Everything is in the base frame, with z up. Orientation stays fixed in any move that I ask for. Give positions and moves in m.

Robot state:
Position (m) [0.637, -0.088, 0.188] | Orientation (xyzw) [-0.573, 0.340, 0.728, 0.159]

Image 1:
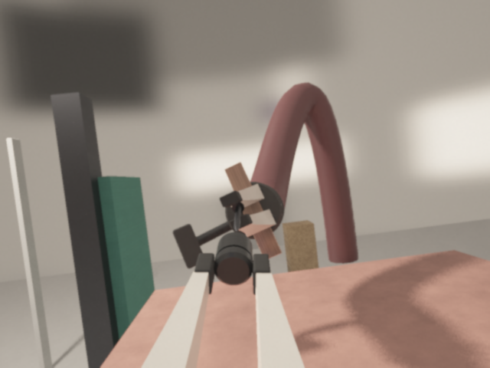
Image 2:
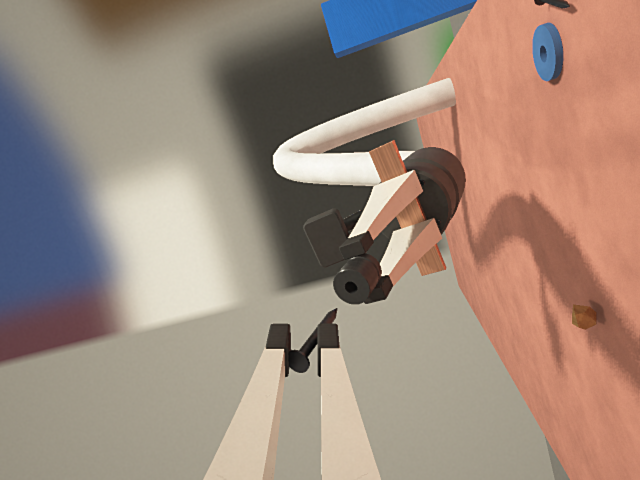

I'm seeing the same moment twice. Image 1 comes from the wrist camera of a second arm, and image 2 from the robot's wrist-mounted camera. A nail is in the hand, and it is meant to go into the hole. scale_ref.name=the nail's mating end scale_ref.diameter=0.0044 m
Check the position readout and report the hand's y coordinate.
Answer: -0.088
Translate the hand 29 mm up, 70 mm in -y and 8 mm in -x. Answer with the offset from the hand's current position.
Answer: [-0.008, -0.070, 0.029]
